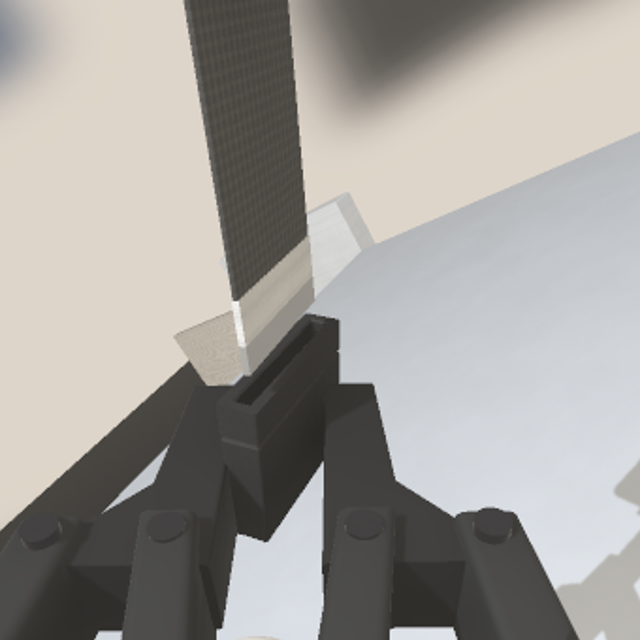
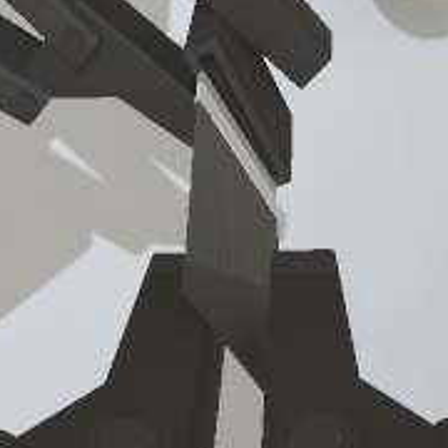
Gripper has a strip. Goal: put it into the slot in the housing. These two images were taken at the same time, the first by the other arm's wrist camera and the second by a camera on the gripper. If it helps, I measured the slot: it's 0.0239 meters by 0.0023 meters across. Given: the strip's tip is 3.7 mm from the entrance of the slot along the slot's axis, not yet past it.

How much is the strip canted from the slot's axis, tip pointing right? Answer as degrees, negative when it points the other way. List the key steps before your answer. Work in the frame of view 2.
Tip at (238, 131)
50 mm back along its center line: (239, 330)
If it were straight, that would be at (213, 339)
The difference has a component of 24.6 px right
At about 8.65 px/mm, that's 24.6 / 8.65 = 2.8 mm
Its rear end leans asin(2.8 / 50) = 3° that way, so its tip points left
Answer: -3
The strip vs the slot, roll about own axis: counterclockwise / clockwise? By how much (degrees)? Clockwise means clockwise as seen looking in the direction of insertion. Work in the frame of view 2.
3° counterclockwise
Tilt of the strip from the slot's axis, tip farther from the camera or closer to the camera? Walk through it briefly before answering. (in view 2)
If it were straight, the strip would be seen about 29° from end-on
It's seen about 27° from end-on
Its rear end leans 29 - 27 = 2° closer to the camera, so its tip points farther from the camera
Answer: farther
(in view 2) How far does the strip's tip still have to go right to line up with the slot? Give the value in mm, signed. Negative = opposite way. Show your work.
Tip at (238, 131), slot at (239, 120)
Gap along the axis ≈ 3.7 mm
Pushed straight in, it lands at (239, 120)
Its miss has a component of 0.0 px left
Scale that way ≈ 6.2 px/mm
Offset = 0.0 / 6.2 = 0.0 mm
Answer: 0.0
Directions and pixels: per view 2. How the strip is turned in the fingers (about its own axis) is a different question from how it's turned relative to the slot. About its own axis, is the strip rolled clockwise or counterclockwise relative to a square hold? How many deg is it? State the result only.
26° counterclockwise
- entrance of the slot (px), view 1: (283, 357)
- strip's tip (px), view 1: (282, 334)
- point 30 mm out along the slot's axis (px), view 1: (270, 128)
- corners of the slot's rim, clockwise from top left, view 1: (311, 319), (324, 322), (249, 404), (234, 400)
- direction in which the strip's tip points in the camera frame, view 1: [0.06, 0.80, 0.60]
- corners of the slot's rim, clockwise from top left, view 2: (197, 58), (211, 52), (277, 176), (265, 181)
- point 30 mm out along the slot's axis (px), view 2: (227, 224)
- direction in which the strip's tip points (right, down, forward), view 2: [-0.09, -0.65, 0.76]
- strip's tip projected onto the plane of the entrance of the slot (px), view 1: (283, 357)
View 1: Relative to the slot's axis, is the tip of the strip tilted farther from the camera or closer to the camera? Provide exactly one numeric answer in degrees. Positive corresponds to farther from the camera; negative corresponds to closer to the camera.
-2
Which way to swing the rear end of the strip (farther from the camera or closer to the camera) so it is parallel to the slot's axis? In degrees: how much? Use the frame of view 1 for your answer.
2° closer
